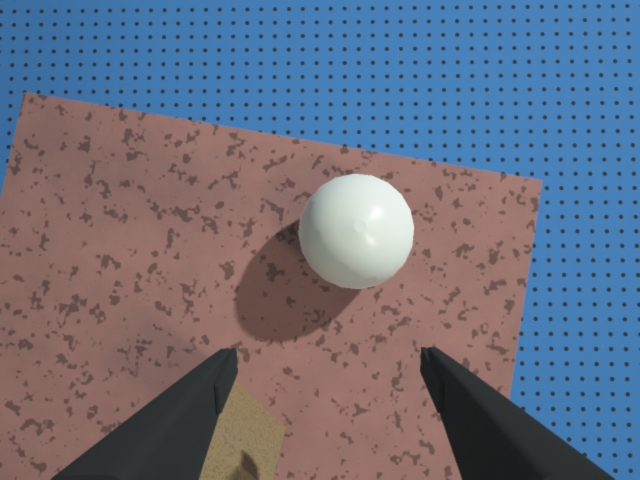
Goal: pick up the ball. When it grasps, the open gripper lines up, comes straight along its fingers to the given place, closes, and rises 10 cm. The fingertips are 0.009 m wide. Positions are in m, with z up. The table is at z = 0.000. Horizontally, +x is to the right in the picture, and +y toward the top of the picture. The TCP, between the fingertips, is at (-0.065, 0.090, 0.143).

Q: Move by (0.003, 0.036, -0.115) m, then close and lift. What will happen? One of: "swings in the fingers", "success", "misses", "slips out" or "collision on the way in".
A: collision on the way in

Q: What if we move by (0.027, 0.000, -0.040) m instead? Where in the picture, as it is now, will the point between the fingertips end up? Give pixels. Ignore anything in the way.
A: (390, 338)

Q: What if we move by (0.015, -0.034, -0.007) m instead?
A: (369, 451)
